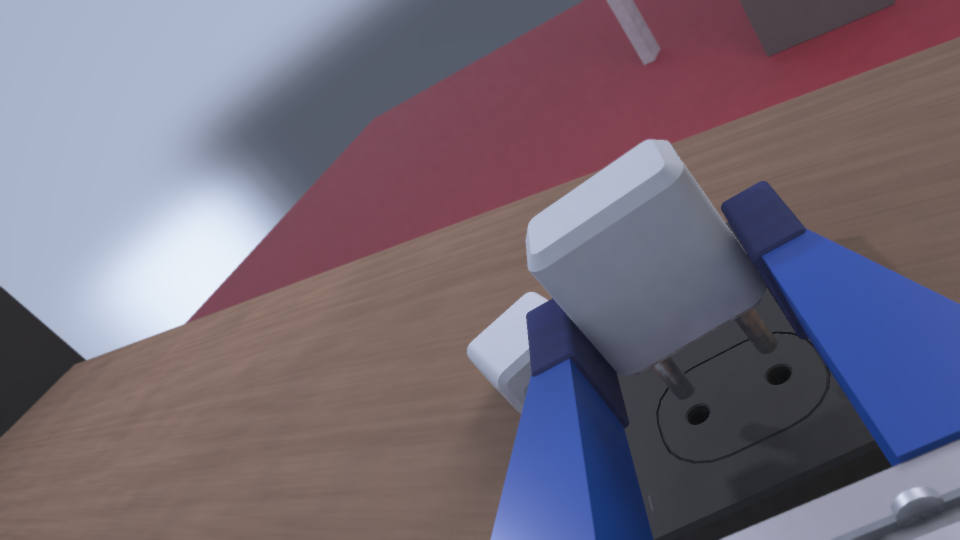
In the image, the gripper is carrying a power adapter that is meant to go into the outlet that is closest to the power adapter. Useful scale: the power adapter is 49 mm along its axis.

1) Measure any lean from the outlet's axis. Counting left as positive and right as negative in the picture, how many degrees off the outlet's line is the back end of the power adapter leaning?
3.4°

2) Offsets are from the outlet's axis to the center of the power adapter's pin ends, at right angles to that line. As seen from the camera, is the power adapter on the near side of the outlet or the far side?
near

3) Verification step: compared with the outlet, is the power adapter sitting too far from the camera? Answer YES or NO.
NO

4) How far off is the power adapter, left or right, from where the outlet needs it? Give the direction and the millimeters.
0.9 mm right
